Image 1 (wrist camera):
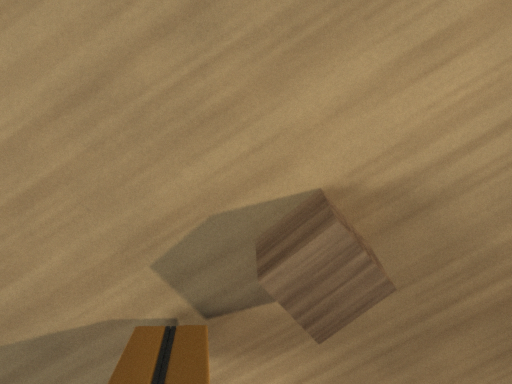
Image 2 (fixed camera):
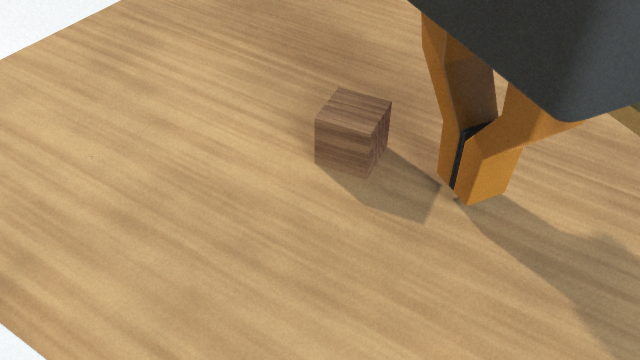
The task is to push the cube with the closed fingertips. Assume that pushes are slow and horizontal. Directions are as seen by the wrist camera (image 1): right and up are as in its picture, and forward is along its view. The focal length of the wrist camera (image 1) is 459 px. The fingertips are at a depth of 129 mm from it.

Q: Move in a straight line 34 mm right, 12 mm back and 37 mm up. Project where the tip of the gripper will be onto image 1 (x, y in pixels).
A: [300, 223]

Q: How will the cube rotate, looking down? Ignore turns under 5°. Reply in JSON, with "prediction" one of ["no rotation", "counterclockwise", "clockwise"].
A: {"prediction": "clockwise"}

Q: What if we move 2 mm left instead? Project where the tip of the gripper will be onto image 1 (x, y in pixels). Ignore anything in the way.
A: [167, 351]

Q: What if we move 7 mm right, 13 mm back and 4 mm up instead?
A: [190, 351]

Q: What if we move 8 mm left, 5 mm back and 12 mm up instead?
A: [139, 314]

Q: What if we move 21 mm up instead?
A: [173, 278]

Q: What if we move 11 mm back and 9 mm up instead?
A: [165, 332]
